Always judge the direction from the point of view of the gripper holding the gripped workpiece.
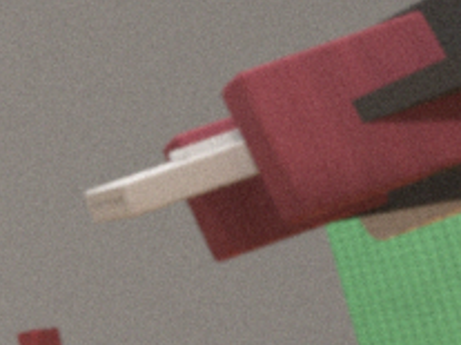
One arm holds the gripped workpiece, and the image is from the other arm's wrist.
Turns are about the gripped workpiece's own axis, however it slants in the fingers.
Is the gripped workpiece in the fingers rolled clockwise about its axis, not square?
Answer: no
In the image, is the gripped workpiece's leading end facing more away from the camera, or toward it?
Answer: toward
